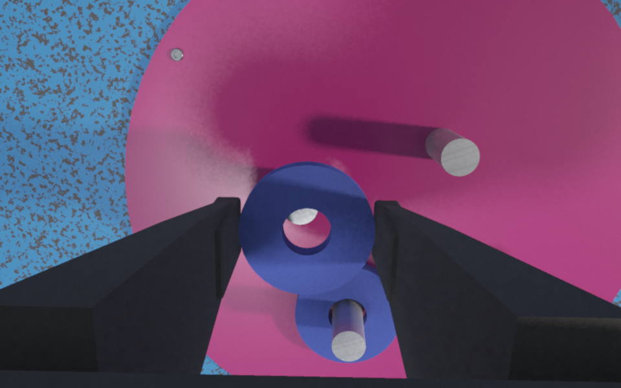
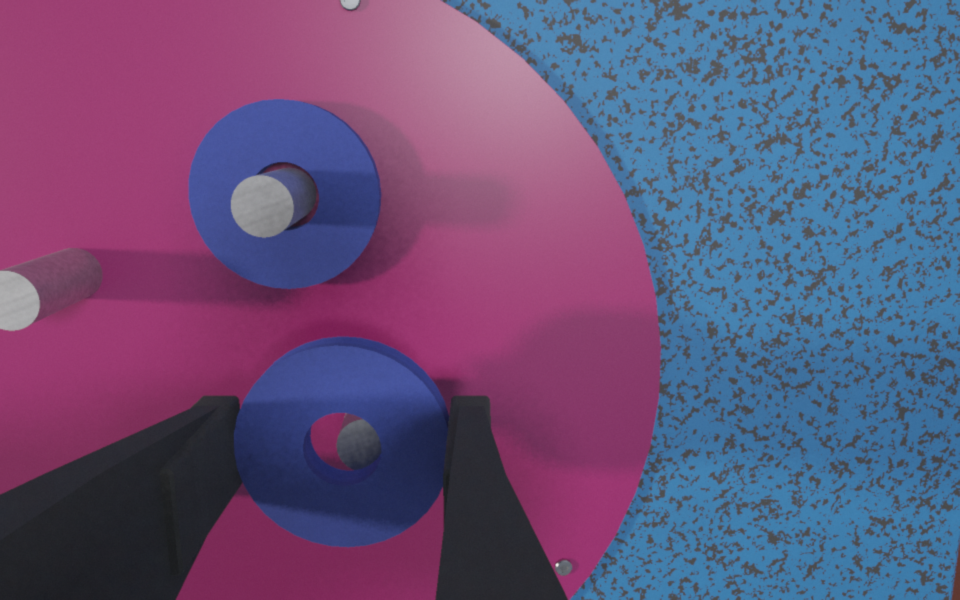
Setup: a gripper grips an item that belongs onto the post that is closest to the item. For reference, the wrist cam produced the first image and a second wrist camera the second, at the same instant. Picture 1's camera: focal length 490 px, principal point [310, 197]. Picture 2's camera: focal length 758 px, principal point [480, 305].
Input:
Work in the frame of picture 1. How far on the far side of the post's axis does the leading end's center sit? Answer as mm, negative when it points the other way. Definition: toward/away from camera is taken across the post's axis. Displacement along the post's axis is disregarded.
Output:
+3.8

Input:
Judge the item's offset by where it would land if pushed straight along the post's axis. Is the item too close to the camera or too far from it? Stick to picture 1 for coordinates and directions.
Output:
Too far

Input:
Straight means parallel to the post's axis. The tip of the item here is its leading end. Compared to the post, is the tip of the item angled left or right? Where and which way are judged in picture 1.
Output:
Left.

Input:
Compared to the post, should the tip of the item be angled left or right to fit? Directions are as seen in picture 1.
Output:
Right.
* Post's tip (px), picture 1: [299, 207]
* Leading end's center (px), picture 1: [307, 225]
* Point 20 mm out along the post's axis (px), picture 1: [294, 226]
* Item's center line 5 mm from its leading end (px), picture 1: [306, 230]
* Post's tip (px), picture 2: [365, 446]
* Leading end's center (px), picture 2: [348, 435]
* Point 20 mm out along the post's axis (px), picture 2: [355, 491]
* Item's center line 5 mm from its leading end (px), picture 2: [343, 446]
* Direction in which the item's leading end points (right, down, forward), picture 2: [0.00, -0.23, 0.97]
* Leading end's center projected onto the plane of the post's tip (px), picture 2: [351, 425]
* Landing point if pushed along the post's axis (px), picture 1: [308, 220]
